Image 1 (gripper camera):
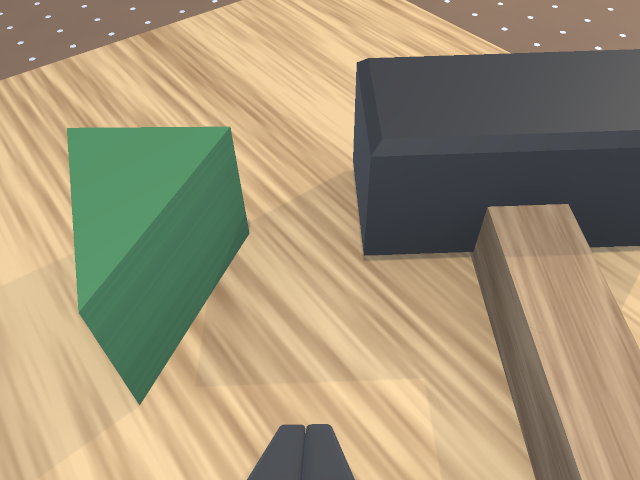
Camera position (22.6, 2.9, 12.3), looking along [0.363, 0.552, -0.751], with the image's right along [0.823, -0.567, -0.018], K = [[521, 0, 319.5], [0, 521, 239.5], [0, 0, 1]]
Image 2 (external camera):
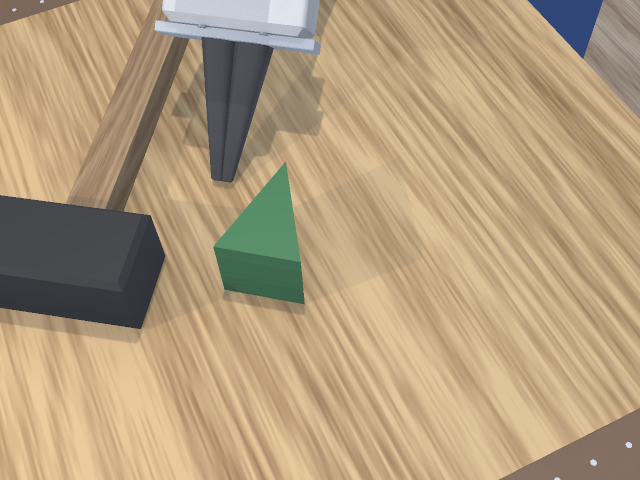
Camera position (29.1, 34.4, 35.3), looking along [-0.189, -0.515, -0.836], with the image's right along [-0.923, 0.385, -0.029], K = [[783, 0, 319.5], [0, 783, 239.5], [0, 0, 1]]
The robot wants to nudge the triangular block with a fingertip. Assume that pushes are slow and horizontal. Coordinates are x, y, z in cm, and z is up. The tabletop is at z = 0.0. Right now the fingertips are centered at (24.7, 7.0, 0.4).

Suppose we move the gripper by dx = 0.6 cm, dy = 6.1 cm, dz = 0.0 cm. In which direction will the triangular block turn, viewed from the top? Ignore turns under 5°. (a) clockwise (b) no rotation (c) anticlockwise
c
